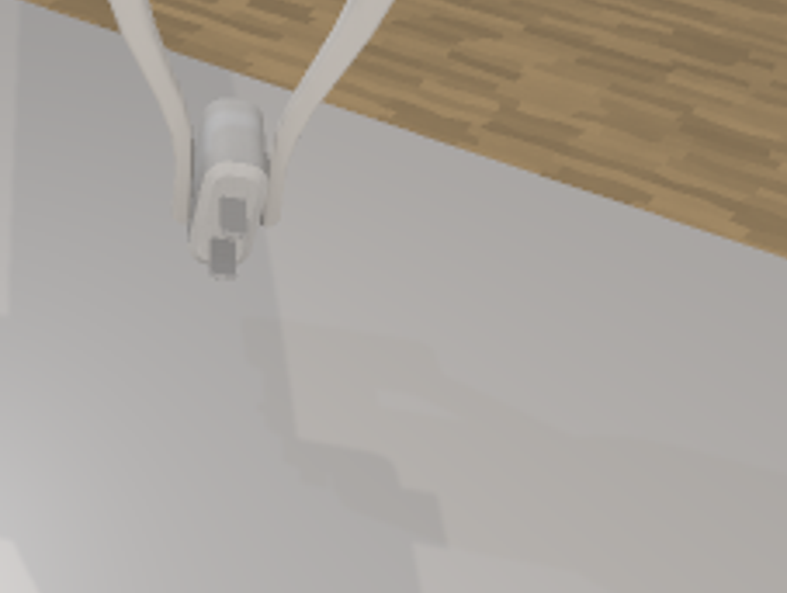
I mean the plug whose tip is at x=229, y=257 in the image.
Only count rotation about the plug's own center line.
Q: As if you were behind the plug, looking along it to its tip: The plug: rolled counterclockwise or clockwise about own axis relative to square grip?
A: Counterclockwise
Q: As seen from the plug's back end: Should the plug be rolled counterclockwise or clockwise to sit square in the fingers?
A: Clockwise
